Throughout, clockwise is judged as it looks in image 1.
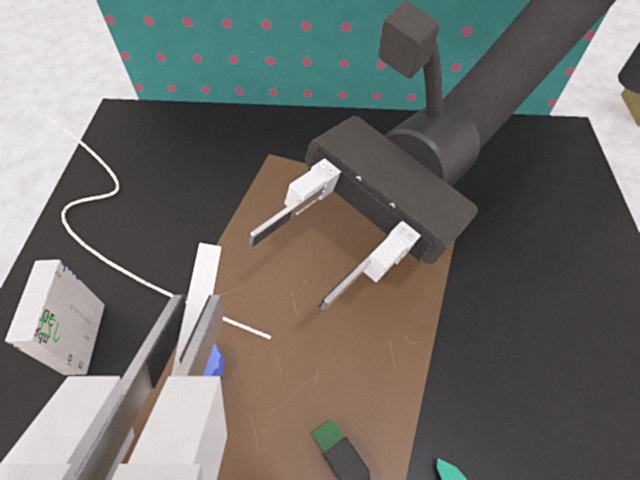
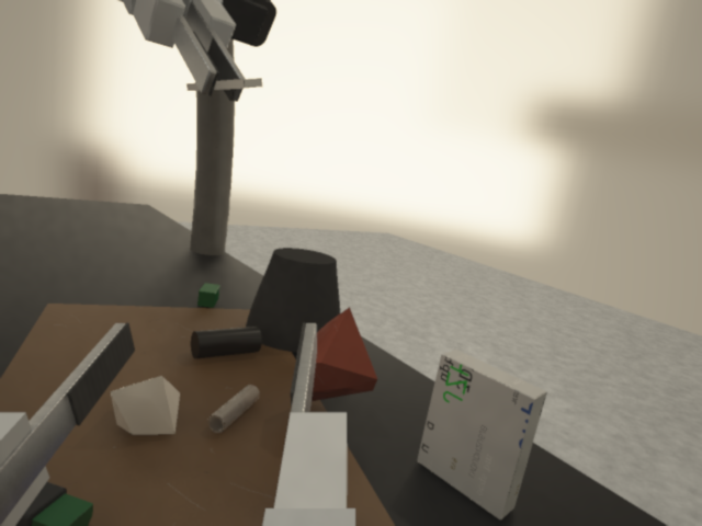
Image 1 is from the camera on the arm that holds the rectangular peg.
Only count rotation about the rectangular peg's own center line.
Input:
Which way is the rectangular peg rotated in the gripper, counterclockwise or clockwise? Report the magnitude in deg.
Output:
17° clockwise
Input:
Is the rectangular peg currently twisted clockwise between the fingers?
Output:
yes
